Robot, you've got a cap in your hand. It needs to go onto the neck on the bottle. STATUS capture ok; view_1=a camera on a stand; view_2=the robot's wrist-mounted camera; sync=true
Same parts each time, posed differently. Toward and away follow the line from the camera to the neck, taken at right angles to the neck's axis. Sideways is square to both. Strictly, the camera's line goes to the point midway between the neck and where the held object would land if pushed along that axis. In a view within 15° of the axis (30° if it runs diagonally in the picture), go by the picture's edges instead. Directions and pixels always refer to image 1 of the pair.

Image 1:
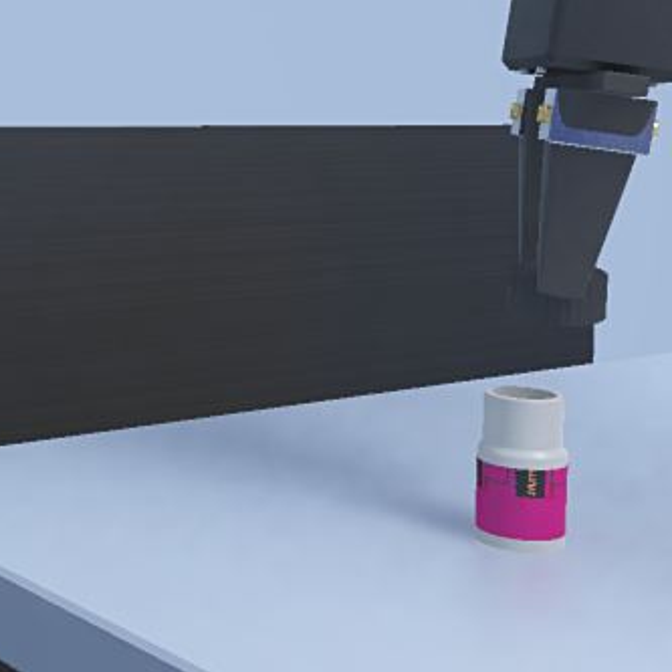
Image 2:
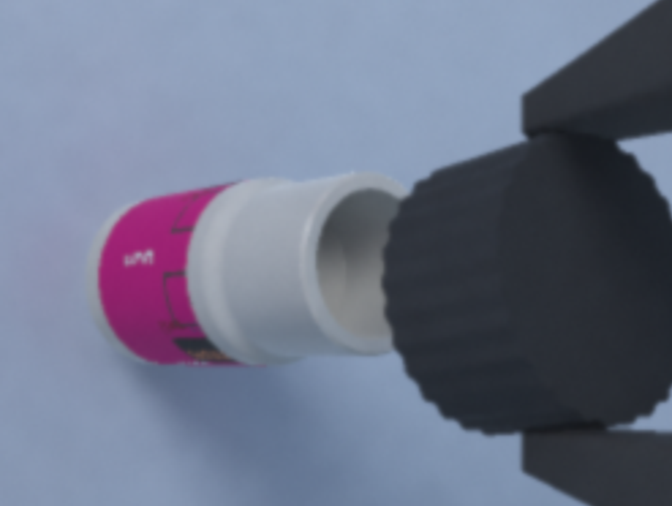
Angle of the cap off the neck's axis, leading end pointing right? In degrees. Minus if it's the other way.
-1
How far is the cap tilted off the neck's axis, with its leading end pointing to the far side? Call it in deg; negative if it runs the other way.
8
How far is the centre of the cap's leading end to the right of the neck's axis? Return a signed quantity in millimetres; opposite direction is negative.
9.5
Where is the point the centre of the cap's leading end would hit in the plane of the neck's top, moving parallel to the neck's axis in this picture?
(554, 391)

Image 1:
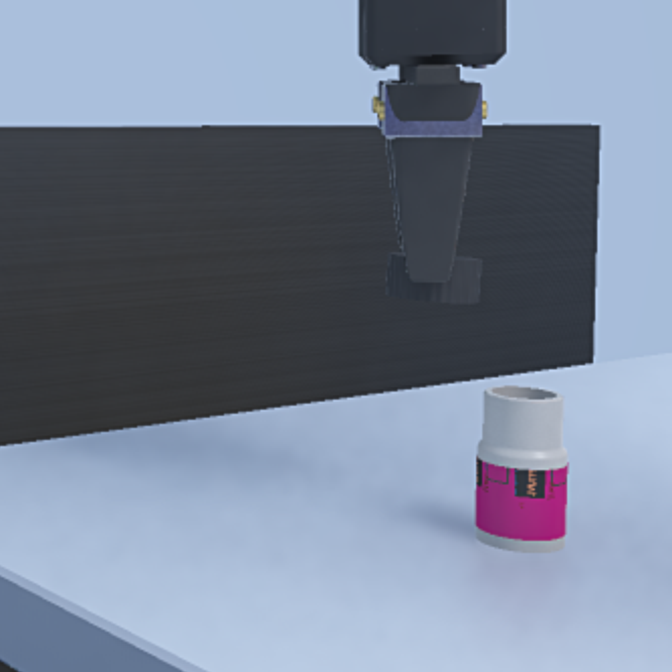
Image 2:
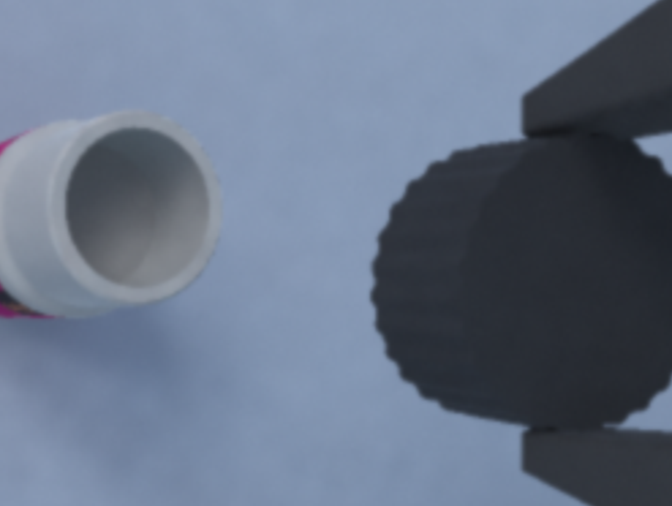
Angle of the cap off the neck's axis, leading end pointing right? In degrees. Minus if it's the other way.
-2
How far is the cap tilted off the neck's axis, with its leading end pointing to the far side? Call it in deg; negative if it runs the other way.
-3
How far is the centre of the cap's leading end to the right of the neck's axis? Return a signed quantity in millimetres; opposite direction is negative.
-30.1
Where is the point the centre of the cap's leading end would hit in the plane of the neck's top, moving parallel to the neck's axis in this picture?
(429, 382)

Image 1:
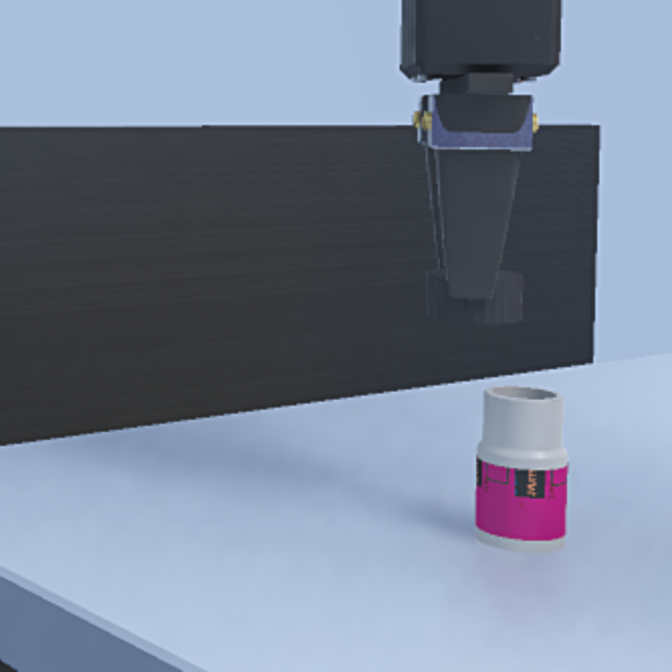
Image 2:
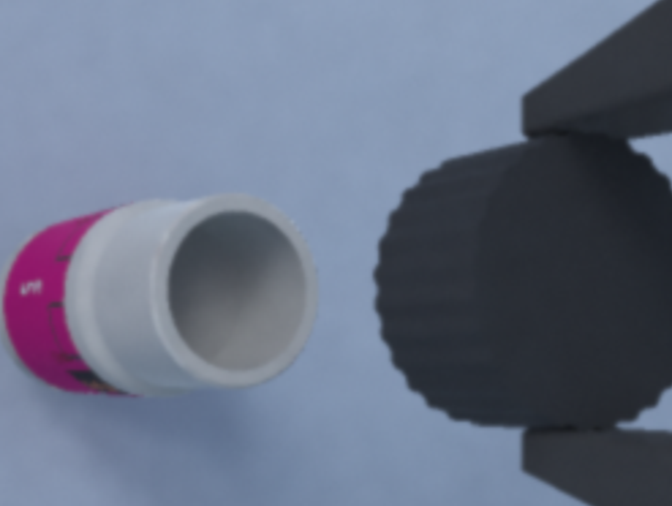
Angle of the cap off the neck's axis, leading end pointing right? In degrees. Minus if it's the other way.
0
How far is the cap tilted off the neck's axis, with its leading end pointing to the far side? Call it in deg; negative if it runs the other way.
1
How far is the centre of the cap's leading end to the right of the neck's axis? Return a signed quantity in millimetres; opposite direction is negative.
-16.4
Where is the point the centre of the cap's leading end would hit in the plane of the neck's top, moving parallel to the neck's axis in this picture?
(471, 389)
